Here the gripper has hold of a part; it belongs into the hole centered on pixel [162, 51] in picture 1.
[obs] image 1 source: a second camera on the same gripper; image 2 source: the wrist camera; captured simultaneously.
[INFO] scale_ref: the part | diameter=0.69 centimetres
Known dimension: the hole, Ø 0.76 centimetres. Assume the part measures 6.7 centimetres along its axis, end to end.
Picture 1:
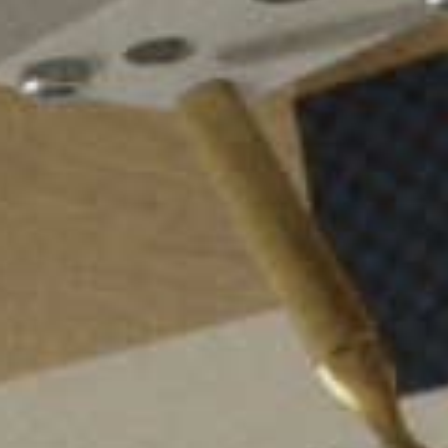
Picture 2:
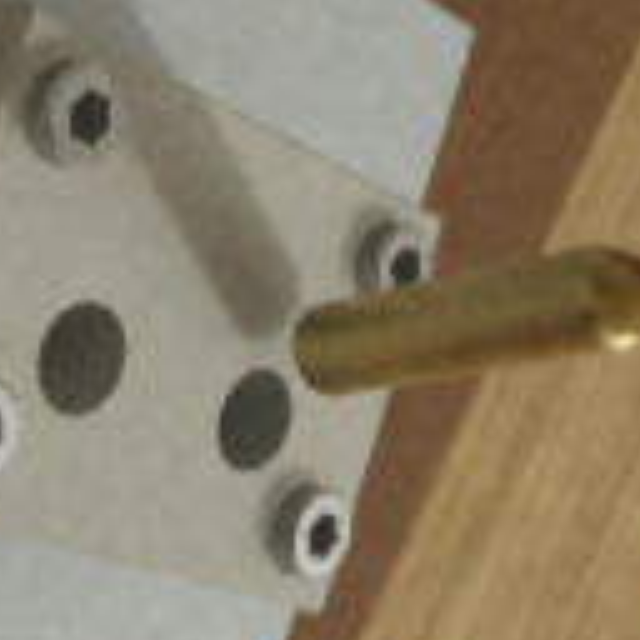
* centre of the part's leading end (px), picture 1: (201, 93)
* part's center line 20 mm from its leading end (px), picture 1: (298, 264)
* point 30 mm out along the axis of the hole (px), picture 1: (208, 353)
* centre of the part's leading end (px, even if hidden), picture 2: (325, 350)
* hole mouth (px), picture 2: (255, 420)
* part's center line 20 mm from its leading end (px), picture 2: (512, 314)
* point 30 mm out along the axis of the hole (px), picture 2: (602, 498)
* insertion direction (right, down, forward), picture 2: [-0.87, -0.12, 0.47]
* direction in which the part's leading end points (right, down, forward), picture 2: [-0.76, 0.17, 0.63]
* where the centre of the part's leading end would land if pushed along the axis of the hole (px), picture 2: (294, 344)
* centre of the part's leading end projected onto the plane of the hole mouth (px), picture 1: (197, 65)
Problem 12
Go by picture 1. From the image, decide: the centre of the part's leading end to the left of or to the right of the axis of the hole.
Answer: right
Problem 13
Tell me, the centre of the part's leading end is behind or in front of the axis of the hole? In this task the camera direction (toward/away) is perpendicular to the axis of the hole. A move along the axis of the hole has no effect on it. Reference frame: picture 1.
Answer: behind
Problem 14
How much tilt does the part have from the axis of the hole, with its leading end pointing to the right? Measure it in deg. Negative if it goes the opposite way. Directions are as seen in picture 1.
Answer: -20
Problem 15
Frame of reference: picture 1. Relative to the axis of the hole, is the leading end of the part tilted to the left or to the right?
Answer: left
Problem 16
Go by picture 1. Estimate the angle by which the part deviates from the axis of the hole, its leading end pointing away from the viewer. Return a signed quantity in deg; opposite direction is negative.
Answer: 3
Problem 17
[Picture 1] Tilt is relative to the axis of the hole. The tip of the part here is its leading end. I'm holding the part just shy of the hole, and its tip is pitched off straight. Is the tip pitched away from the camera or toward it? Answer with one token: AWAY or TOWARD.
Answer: AWAY
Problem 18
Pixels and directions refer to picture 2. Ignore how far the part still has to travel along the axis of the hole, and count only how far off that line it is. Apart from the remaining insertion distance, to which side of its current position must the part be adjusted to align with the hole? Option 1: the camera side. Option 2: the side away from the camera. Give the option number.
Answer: 1
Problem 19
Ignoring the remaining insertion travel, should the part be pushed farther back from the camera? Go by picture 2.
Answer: No.
